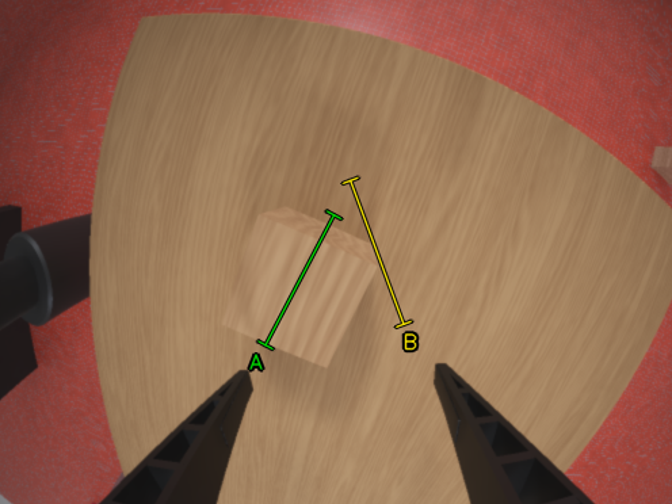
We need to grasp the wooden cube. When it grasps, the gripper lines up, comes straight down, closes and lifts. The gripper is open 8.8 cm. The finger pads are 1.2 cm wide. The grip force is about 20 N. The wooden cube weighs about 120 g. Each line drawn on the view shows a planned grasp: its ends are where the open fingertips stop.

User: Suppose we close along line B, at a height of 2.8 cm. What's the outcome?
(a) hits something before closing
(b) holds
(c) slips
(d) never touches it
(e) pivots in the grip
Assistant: c
